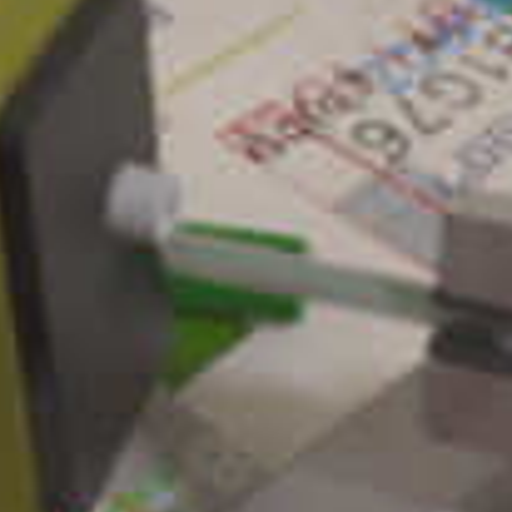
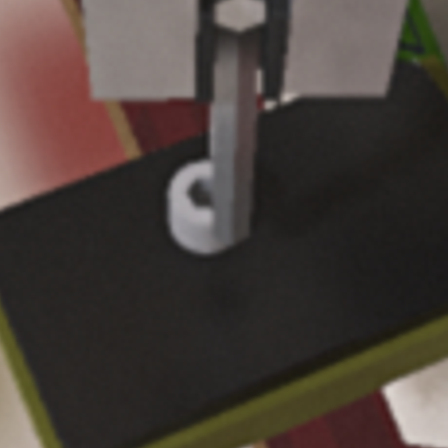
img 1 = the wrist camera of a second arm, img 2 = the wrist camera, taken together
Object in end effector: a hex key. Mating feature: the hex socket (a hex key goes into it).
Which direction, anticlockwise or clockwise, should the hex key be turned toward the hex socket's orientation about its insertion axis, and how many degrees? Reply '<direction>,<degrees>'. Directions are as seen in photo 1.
anticlockwise,24
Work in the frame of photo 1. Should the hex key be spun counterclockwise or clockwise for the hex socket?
Counterclockwise
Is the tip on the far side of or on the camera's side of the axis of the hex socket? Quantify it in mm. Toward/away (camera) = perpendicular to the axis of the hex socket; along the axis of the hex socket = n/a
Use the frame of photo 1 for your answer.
7.1 mm to the camera's side
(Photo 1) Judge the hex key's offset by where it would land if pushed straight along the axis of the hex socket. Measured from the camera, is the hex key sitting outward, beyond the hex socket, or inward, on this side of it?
Inward
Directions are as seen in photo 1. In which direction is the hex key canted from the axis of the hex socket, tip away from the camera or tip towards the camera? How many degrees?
3° away
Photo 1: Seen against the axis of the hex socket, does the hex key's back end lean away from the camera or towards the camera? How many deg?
3° towards
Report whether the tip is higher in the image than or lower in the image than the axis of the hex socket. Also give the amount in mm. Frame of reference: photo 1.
6.3 mm lower
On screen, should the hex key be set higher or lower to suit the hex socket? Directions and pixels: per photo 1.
higher
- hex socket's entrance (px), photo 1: (170, 210)
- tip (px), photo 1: (166, 248)
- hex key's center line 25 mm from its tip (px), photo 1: (307, 278)
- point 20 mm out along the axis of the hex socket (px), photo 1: (280, 232)
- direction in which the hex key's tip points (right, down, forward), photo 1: [-0.92, -0.11, 0.37]
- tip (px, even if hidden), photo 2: (230, 228)
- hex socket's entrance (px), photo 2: (207, 192)
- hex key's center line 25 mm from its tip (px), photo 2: (233, 145)
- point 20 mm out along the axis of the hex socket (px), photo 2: (209, 121)
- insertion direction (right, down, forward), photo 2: [0.02, 0.56, 0.83]
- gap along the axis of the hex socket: 2.9 mm
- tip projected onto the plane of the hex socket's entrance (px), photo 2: (229, 237)
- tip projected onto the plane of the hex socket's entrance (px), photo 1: (150, 244)
